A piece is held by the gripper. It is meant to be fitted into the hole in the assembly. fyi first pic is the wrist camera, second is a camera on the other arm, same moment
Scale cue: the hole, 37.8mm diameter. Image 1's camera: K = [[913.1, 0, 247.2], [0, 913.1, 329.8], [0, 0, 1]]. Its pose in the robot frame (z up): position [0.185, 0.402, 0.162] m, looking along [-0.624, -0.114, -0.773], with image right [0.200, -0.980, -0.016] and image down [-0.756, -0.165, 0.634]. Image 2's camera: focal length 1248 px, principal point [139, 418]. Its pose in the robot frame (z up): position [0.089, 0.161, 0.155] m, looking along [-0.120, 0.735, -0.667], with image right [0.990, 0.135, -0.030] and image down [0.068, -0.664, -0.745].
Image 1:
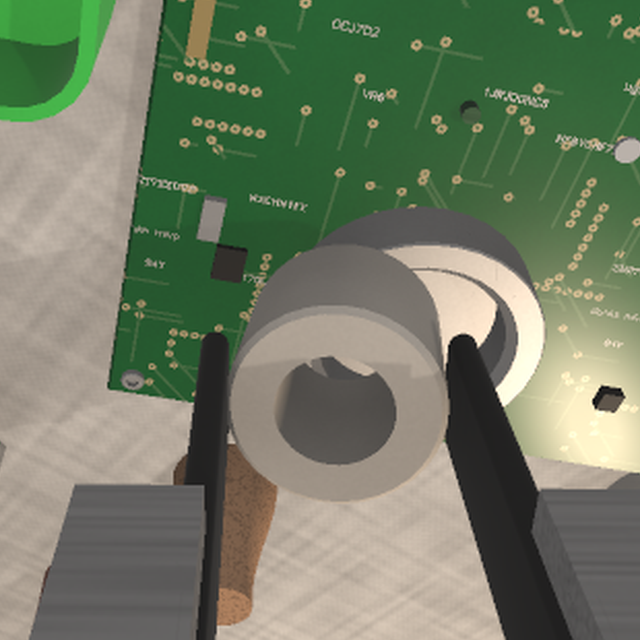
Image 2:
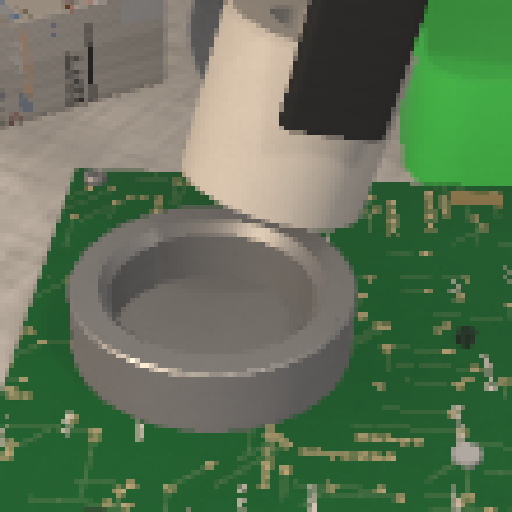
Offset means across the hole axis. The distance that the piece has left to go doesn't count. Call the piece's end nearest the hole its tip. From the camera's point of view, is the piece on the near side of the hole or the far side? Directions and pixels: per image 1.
The near side.

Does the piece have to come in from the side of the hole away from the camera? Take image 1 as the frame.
No

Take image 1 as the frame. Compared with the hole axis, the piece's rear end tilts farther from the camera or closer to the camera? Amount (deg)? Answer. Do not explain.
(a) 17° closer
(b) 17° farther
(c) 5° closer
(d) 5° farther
a

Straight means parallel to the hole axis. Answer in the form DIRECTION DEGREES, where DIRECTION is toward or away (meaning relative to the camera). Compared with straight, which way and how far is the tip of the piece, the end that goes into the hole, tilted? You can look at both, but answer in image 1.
away 17

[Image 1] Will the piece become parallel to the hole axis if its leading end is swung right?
no
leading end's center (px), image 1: [344, 334]
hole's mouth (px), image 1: [413, 352]
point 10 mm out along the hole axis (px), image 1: [419, 385]
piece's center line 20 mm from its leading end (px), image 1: [338, 381]
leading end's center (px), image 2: [271, 186]
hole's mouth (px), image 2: [211, 282]
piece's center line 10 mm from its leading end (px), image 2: [287, 136]
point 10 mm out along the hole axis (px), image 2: [212, 236]
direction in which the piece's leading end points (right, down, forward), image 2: [-0.23, 0.81, 0.53]
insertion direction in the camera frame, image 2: [0.03, 0.74, 0.67]
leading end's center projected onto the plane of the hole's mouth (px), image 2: [269, 231]
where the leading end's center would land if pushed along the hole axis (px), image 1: [340, 300]
